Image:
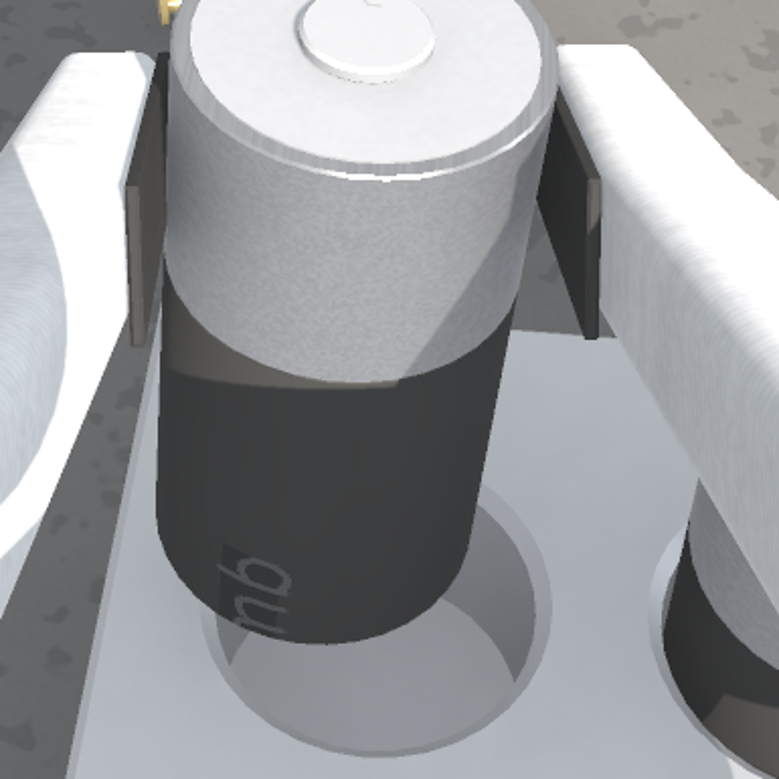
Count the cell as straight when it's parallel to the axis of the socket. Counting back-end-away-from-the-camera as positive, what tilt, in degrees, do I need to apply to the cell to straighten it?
-3.0 degrees
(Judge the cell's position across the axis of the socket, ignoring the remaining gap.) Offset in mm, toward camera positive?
-2.2 mm
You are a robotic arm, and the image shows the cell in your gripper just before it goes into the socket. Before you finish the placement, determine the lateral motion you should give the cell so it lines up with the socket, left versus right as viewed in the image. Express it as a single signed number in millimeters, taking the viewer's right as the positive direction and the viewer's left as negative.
+5.3 mm
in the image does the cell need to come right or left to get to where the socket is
right
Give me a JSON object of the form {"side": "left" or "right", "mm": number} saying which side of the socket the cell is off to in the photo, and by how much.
{"side": "left", "mm": 5.3}
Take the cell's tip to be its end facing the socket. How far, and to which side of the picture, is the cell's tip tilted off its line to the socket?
3.6° to the left
